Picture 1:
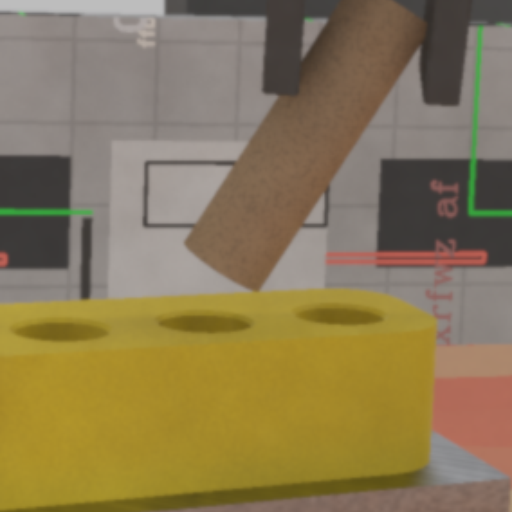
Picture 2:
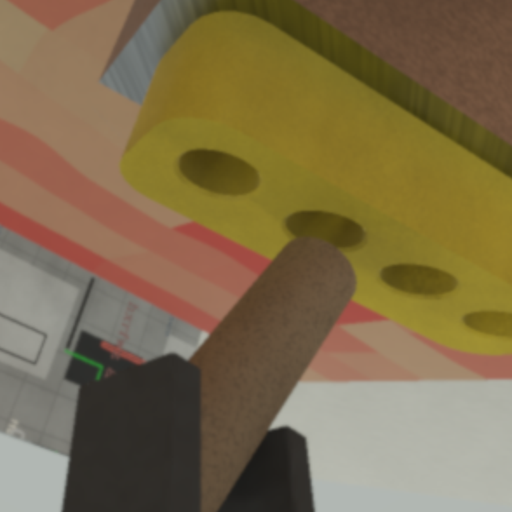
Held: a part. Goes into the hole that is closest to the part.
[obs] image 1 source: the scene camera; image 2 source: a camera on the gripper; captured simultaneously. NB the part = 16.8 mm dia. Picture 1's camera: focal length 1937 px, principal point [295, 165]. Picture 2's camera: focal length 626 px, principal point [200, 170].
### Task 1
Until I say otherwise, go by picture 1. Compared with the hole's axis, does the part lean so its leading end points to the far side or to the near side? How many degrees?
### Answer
Near side, 1 degree
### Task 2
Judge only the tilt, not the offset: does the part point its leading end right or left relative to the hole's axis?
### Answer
Left
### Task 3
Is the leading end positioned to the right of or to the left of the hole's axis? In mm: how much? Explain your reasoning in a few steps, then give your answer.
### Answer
Leading end at [221, 266], hole at [204, 321]
Gap along the axis ≈ 10.9 mm
Pushed straight in, it lands at [219, 324]
Its miss has a component of 14.9 px right
Scale that way ≈ 5.36 px/mm
Offset = 14.9 / 5.36 = 2.8 mm
Final answer: Right, 2.8 mm
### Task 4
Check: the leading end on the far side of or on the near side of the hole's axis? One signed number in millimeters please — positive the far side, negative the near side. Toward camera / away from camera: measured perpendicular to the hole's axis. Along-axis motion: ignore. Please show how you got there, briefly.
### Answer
Picture 1: leading end at [221, 266], hole at [204, 321]
Picture 2: leading end at [317, 272], hole at [324, 232]
Let g be the gap along the axis, d the offset away from picture 1's camera, and s the offset to the right in picture 1
s ≈ 2.8 mm
In picture 1 it looks 10.2 mm out along the axis: 0.97 g + 0.23 d = 10.2
In picture 2 it looks 0.0 mm across the axis (right is positive): -0.83 d - 0.56 s = 0.0
Solving: g = 11.0 mm, d = -1.9 mm
Final answer: -1.9
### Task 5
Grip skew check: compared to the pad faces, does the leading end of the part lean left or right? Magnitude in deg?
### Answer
Left, 29 degrees
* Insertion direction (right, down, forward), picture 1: [-0.04, 0.99, 0.15]
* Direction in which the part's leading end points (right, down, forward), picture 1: [-0.54, 0.83, 0.09]
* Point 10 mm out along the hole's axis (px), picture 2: [316, 274]
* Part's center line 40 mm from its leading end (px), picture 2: [213, 412]
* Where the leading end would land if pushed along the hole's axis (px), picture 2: [325, 225]
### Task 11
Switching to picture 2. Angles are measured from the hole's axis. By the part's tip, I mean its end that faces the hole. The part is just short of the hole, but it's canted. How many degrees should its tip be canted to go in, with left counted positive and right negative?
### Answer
+17°
